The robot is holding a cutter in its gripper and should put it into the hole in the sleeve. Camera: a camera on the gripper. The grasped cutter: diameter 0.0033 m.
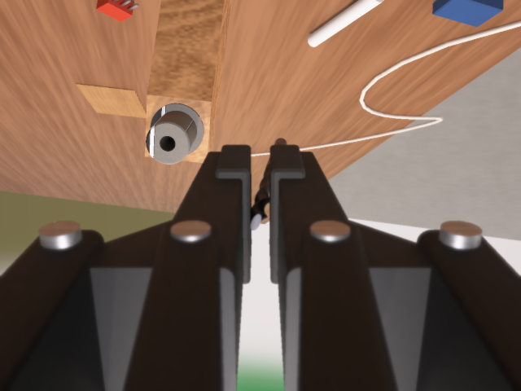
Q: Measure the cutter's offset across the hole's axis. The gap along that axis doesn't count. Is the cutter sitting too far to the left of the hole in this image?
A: No

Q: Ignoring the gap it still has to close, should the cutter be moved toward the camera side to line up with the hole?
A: No

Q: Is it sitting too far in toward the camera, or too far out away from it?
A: Too far in toward the camera

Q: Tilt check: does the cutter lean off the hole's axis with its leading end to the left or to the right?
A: Right

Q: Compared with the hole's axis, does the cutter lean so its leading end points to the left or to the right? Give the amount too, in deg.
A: Right, 5°
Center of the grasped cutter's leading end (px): [280, 143]
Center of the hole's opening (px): [167, 143]
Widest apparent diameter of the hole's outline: 16 px
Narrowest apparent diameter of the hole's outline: 15 px
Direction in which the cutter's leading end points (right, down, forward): [0.11, -0.33, 0.94]
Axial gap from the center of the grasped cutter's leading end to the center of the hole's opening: 0.16 cm
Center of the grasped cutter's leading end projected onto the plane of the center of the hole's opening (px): [280, 142]
